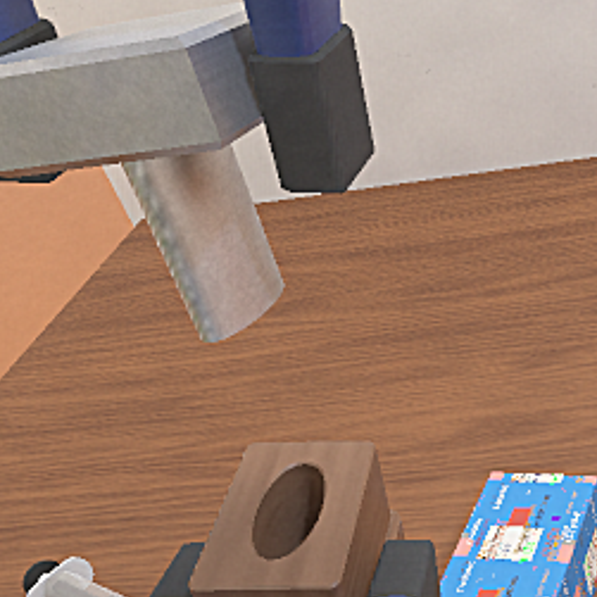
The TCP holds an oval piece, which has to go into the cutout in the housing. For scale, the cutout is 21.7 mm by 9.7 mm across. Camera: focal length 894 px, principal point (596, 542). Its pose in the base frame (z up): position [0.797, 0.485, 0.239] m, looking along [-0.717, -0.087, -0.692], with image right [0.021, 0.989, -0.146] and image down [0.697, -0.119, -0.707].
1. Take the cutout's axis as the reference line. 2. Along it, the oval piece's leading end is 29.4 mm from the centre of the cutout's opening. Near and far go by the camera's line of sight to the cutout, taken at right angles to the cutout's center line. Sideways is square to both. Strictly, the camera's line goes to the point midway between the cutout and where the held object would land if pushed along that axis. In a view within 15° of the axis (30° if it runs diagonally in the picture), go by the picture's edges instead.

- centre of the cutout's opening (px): (288, 507)
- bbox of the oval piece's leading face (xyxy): [200, 279, 283, 342]
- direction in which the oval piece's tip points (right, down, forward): [0.15, 0.78, 0.61]
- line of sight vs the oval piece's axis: 72°
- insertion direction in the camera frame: [0.00, 0.72, 0.69]
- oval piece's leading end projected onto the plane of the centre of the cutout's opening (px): (296, 478)
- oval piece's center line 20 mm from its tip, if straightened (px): (196, 156)
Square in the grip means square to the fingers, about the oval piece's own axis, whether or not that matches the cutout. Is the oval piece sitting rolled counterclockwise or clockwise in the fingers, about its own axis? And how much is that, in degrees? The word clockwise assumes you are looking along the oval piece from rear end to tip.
0°
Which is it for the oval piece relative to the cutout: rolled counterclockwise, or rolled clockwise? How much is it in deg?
clockwise, 8°
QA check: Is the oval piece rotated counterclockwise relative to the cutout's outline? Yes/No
No
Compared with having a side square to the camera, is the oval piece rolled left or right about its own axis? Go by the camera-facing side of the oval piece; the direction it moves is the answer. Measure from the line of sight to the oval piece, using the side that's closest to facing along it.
left
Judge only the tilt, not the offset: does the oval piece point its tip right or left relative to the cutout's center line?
right
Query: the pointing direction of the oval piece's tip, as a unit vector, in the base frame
[0.11, 0.00, -0.99]
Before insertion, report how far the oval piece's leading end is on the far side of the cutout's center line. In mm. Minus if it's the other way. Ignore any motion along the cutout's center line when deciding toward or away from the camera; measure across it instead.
6.3
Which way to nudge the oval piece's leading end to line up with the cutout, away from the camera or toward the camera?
toward
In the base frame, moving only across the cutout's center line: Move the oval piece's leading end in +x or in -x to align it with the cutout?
+x
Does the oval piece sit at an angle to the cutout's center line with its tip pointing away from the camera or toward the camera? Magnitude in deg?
toward, 9°
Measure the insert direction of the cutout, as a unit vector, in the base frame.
[0.00, -0.14, -0.99]
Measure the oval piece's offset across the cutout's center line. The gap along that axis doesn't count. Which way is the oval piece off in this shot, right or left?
It's off to the right.
